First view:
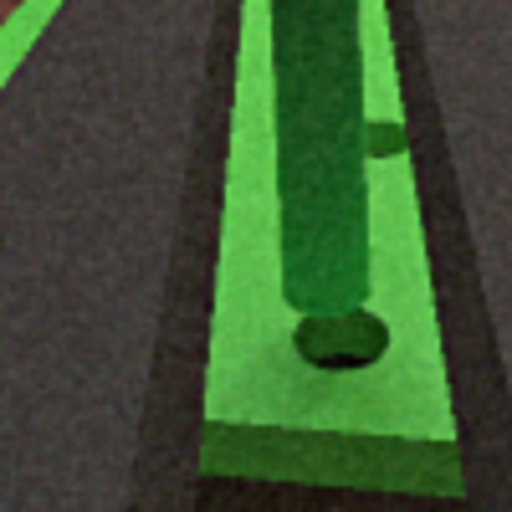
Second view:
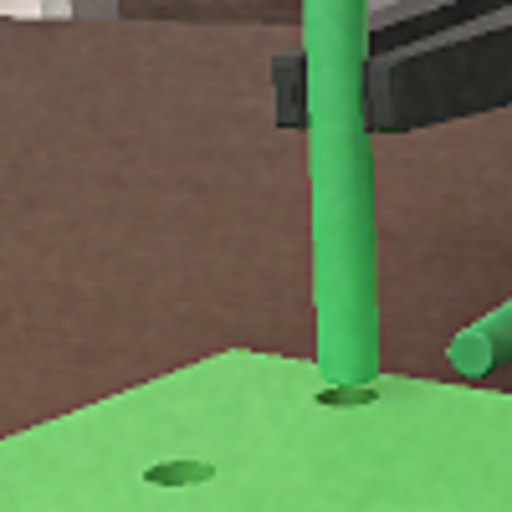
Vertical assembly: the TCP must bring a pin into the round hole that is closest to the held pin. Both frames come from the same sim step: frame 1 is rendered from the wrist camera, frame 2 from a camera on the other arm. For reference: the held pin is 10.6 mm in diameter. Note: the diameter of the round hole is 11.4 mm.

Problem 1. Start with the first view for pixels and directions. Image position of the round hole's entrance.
(341, 337)
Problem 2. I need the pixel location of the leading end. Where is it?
(326, 294)
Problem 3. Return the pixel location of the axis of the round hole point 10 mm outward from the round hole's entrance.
(338, 253)
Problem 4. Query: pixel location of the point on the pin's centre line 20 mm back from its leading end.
(320, 126)
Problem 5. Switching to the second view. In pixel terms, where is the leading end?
(349, 377)
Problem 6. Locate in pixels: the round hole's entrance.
(347, 396)
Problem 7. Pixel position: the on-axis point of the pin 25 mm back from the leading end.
(344, 237)
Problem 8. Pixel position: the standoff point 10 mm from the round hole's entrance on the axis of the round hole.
(344, 341)
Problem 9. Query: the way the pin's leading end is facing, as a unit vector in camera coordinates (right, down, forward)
[0.04, 0.98, 0.21]
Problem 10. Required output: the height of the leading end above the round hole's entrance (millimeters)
4.1
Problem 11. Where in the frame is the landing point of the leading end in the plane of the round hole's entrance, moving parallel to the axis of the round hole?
(350, 400)
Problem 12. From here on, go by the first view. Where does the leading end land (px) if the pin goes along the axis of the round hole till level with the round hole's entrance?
(328, 327)
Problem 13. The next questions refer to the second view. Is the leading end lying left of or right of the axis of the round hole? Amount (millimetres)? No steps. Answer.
0.6 mm right
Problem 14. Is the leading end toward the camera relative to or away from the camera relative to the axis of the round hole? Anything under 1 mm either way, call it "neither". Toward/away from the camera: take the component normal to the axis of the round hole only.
Toward
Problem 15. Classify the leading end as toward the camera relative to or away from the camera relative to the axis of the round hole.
Toward
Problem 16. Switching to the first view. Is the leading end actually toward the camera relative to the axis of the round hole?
No
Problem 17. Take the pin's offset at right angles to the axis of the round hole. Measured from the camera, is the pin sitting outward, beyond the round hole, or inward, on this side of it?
Outward
